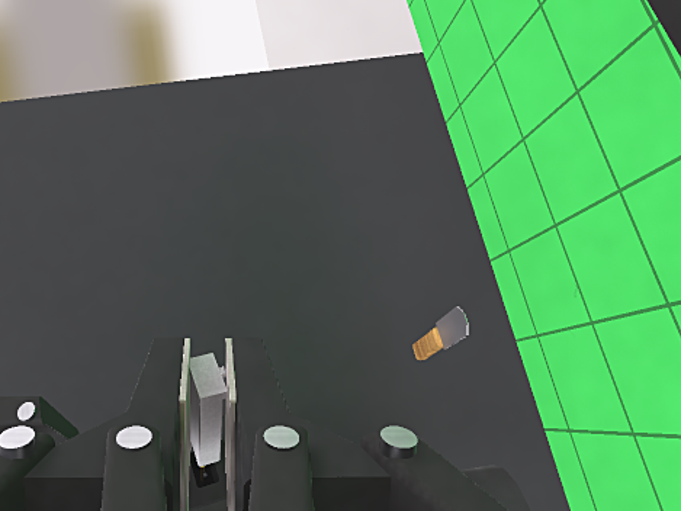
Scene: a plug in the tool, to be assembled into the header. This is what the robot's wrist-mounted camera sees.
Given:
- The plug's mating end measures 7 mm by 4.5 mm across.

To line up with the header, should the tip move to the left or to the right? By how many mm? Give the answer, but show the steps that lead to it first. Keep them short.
Tip at [204, 448], header at [203, 467]
Gap along the axis ≈ 9.9 mm
Pushed straight in, it lands at [204, 467]
Its miss has a component of 0.2 px to the right
Scale that way ≈ 4.66 px/mm
Offset = 0.2 / 4.66 = 0.0 mm
=> 0.0 mm
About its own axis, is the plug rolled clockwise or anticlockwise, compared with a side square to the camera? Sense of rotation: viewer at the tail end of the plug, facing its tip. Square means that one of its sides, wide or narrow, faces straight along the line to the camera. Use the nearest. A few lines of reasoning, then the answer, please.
Across its tip, its midline runs from [193, 451] to [215, 445]
Square to the camera, that would run from [193, 448] to [215, 448]
So it's rolled about 19° anticlockwise
=> Anticlockwise
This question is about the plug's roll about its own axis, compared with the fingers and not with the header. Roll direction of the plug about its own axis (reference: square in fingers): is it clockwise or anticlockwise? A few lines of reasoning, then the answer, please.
Across its tip, its midline runs from [193, 451] to [215, 445]
Square in the fingers, that would run from [193, 448] to [215, 448]
So it's rolled about 17° anticlockwise
=> Anticlockwise
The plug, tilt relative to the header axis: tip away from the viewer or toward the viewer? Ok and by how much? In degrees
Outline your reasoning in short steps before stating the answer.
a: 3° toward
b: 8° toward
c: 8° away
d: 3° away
If it were straight, the plug would be seen about 22° from end-on
It's seen about 30° from end-on
Its tail end leans 30 - 22 = 8° away from the viewer, so its tip points toward the viewer
=> b
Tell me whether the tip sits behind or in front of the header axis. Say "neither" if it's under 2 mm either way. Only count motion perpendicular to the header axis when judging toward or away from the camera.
neither
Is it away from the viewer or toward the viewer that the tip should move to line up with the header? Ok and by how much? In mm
0.0 mm
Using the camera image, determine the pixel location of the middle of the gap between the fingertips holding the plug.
[207, 392]
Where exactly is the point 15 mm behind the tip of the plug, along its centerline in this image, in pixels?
[205, 404]
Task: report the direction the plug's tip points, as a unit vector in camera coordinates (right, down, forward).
[-0.02, 0.81, 0.59]
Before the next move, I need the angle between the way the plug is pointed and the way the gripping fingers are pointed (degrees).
66°
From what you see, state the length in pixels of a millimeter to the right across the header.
4.7
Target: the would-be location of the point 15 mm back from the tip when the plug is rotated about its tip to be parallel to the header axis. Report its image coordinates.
[205, 414]
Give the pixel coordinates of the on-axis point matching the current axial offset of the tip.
[204, 448]
